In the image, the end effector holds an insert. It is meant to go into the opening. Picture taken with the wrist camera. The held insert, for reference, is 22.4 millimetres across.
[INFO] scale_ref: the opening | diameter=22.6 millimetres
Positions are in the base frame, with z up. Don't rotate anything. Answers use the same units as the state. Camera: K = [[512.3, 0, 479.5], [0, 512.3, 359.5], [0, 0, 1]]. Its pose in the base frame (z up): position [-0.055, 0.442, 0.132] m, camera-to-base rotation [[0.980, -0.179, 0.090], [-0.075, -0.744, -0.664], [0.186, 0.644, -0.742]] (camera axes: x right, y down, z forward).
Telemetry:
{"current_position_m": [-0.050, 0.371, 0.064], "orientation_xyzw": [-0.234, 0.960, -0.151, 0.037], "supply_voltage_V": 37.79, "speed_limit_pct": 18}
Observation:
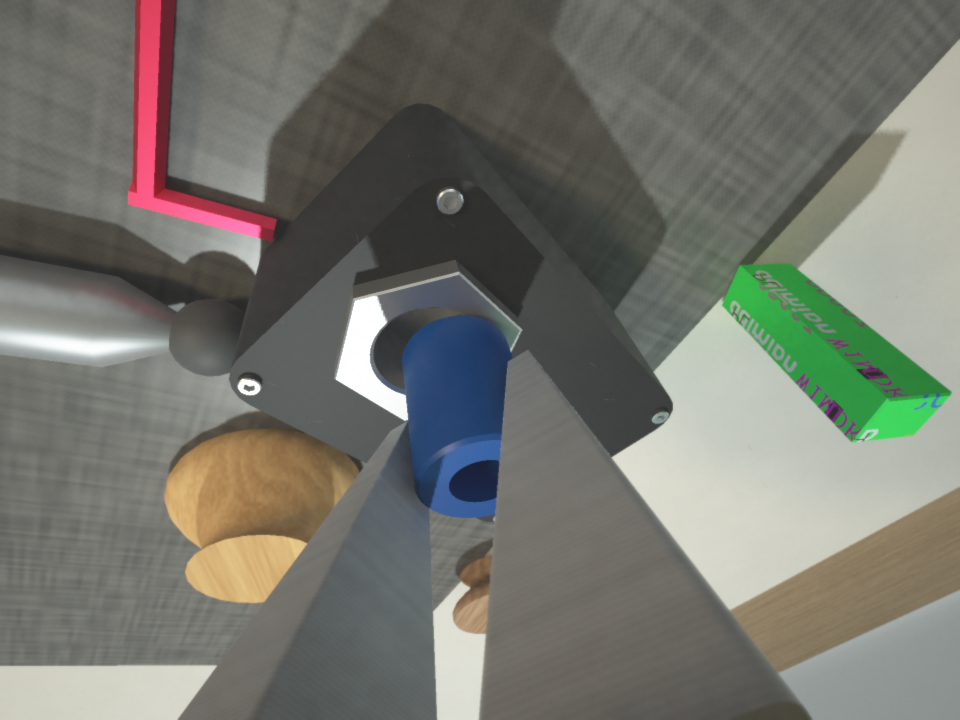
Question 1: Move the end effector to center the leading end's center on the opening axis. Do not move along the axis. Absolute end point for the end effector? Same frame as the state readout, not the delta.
[-0.055, 0.372, 0.064]
